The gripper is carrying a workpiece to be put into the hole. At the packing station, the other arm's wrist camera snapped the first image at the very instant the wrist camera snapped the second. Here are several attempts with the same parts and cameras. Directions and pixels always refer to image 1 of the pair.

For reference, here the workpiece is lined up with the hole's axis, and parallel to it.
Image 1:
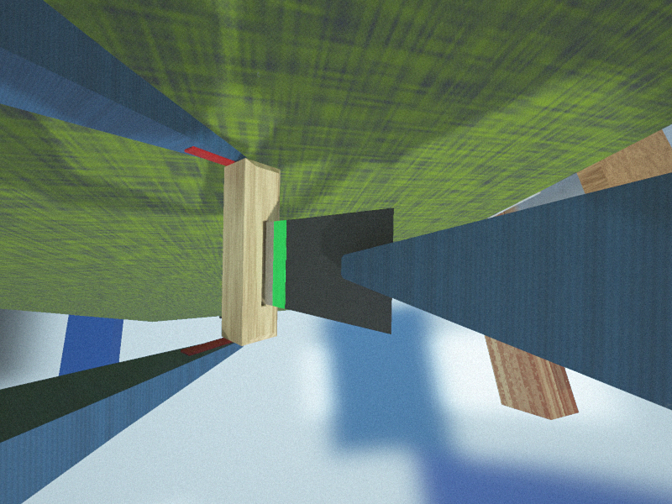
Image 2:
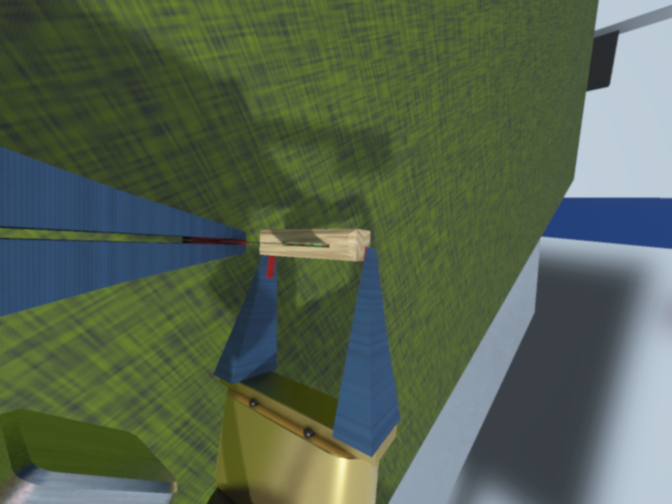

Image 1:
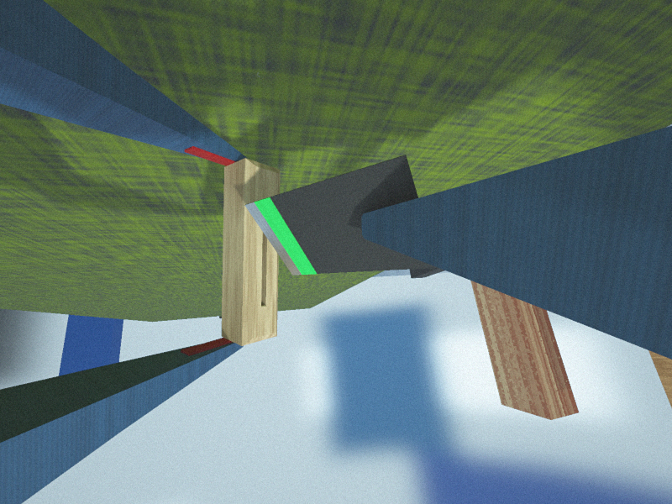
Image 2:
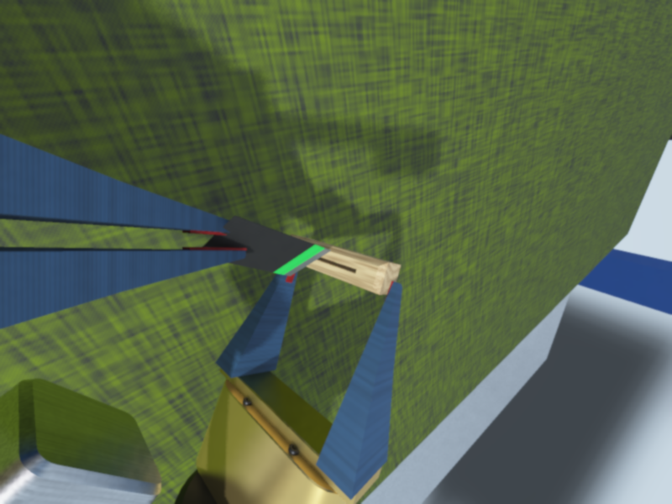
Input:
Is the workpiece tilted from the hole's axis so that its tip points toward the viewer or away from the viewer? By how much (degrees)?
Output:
toward, 6 degrees
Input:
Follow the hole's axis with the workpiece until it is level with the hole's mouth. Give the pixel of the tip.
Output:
(257, 243)
